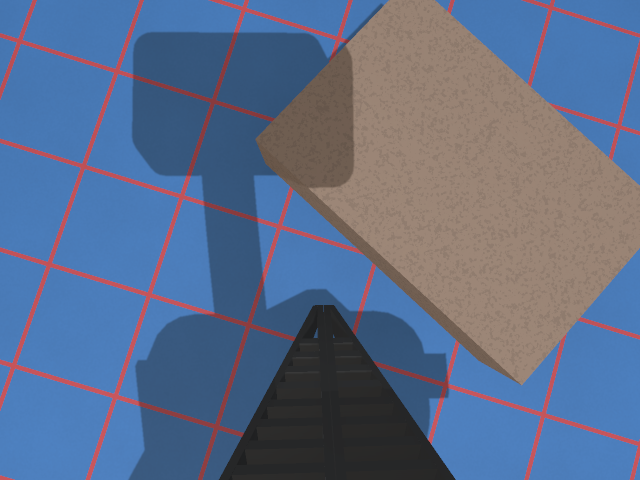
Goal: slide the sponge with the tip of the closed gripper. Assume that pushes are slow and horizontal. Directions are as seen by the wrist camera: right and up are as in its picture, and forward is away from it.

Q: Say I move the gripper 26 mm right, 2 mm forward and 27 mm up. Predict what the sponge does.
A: It slides along with almost no turn.
